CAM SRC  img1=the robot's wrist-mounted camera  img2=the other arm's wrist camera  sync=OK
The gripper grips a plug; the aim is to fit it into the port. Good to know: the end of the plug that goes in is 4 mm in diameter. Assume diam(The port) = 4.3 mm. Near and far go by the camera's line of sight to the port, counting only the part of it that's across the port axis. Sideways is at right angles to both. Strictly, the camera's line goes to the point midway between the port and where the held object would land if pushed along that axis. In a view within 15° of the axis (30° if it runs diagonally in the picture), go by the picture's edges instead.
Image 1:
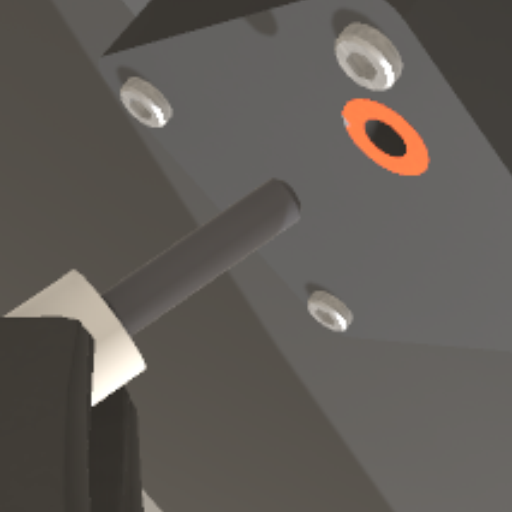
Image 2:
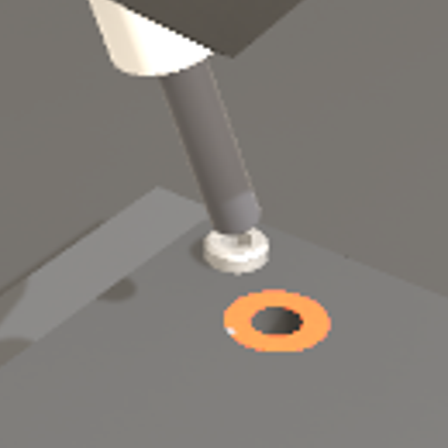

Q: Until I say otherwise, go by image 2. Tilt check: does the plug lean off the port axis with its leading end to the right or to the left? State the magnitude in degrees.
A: 18° right

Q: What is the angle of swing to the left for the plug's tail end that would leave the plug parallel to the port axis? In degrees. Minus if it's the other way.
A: -18

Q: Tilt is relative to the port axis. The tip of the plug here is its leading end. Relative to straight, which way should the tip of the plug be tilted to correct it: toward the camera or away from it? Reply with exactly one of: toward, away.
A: toward
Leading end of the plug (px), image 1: (290, 195)
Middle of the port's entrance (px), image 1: (385, 137)
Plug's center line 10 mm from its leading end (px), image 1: (191, 263)
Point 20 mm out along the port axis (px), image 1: (249, 317)
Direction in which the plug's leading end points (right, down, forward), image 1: [0.77, -0.60, 0.22]
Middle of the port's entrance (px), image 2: (276, 321)
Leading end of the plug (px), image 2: (238, 224)
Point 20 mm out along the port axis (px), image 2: (286, 106)
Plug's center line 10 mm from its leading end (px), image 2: (202, 123)
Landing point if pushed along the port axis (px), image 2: (235, 321)
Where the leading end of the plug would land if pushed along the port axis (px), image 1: (352, 115)

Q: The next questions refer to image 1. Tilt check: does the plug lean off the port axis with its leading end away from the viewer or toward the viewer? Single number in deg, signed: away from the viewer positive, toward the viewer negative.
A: -7

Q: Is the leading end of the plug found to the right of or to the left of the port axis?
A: Left
